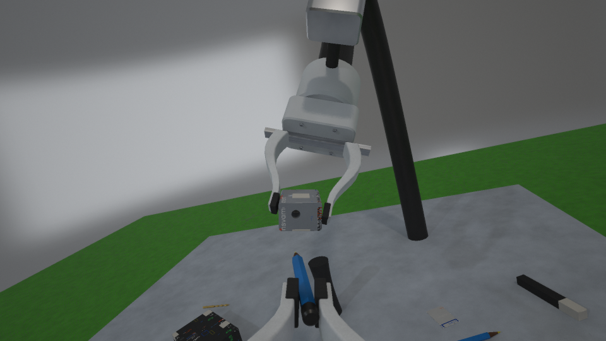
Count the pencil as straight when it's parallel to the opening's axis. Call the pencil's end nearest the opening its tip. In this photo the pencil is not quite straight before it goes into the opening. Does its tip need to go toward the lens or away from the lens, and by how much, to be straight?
Toward the lens, 7.8°

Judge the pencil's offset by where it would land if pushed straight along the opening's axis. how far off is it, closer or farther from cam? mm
farther, 6.6 mm

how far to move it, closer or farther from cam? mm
closer, 6.6 mm

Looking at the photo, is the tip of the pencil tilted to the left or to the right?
To the left.

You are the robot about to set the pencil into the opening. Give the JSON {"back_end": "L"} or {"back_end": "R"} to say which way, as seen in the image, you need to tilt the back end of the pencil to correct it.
{"back_end": "L"}
